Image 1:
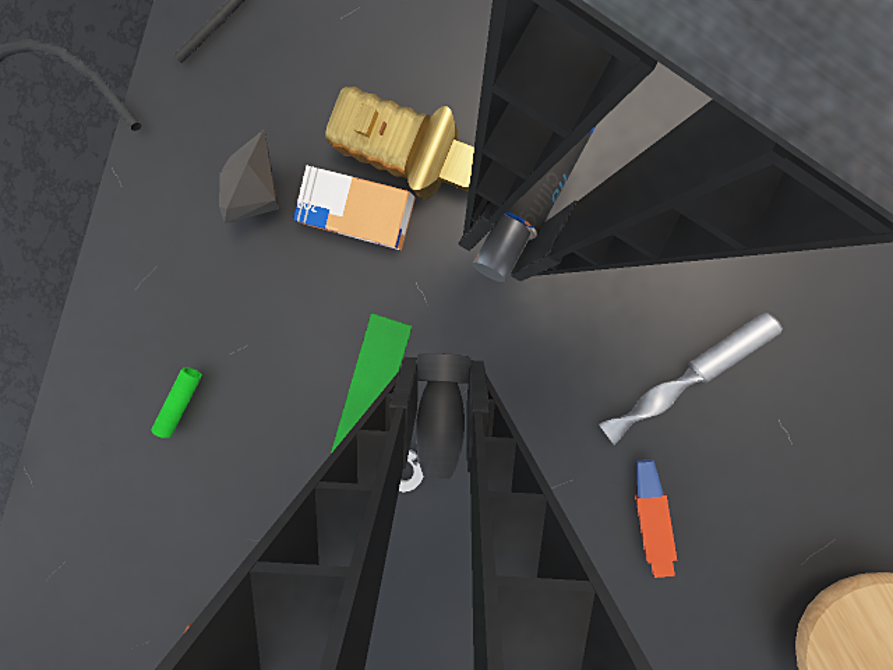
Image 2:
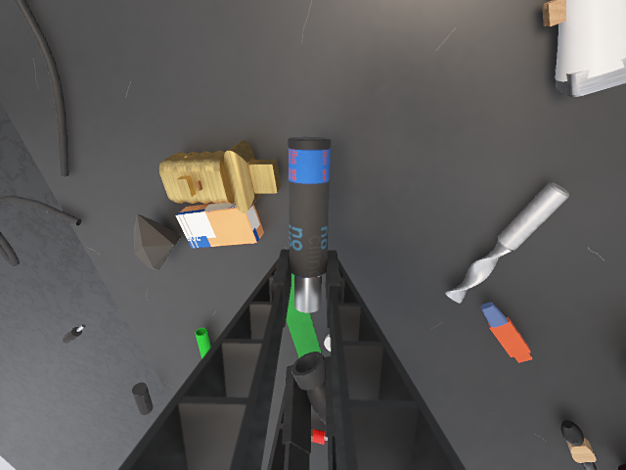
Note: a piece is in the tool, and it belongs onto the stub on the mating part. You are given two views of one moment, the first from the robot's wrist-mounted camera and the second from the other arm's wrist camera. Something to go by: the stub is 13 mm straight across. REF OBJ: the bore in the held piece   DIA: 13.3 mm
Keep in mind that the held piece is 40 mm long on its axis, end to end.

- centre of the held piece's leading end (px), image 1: [444, 355]
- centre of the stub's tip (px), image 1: [488, 272]
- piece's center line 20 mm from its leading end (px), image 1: [440, 414]
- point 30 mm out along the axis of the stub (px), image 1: [448, 347]
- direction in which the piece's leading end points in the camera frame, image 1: [0.05, -0.99, 0.12]
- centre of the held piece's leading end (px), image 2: [307, 363]
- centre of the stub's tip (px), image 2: [307, 305]
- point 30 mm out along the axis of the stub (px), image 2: [307, 356]
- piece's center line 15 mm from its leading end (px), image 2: [318, 385]
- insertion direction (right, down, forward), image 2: [0.01, -0.94, -0.33]
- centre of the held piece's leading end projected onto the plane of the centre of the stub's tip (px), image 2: [307, 307]
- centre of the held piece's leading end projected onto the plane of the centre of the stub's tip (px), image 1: [489, 271]
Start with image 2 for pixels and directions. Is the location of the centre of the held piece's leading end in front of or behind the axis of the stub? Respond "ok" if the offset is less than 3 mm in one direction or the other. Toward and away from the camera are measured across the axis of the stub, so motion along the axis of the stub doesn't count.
ok
